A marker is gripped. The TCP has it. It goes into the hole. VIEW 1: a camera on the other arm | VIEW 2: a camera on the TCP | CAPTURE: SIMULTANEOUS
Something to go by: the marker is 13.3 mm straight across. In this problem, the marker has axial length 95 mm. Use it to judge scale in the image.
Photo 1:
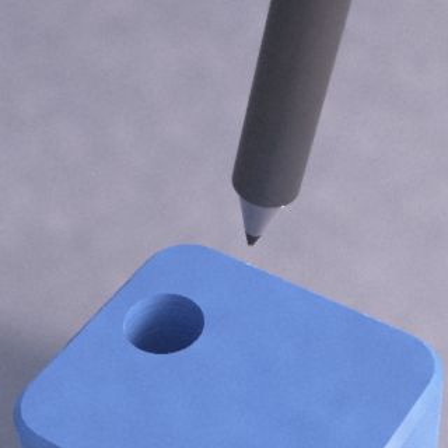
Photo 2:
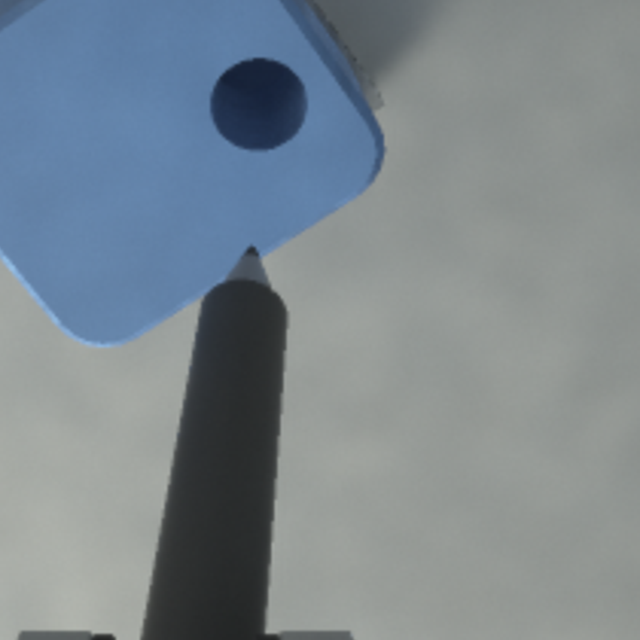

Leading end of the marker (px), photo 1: (250, 243)
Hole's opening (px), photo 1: (163, 323)
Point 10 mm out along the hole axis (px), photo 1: (160, 289)
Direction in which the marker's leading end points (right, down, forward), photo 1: [-0.12, 0.70, 0.70]
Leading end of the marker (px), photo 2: (252, 249)
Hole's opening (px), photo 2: (258, 105)
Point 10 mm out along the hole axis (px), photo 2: (262, 123)
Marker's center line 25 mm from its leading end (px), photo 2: (239, 348)
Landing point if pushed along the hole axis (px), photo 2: (246, 208)
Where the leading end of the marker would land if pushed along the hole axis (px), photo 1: (253, 301)

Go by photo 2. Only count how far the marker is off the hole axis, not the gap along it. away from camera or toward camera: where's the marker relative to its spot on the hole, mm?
away from camera, 18.8 mm

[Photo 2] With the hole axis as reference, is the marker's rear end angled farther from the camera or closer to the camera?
Farther

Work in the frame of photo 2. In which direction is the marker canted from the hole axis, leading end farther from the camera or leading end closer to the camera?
Closer

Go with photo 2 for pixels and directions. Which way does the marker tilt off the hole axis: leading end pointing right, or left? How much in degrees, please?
9° right

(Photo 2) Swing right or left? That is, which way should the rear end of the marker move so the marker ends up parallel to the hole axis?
Right

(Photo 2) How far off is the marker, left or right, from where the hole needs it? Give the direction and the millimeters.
4.9 mm left
